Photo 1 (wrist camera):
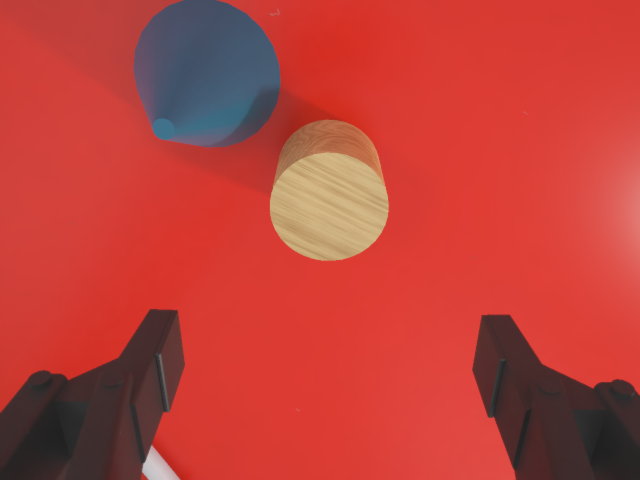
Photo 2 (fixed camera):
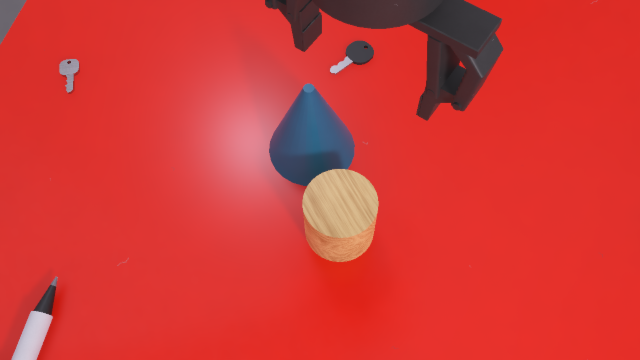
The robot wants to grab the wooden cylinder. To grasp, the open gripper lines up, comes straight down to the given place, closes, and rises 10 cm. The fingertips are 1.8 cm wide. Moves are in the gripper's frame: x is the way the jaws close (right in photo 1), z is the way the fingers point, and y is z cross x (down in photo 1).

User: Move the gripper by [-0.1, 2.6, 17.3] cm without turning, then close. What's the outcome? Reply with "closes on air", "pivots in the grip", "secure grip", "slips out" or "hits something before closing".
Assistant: secure grip
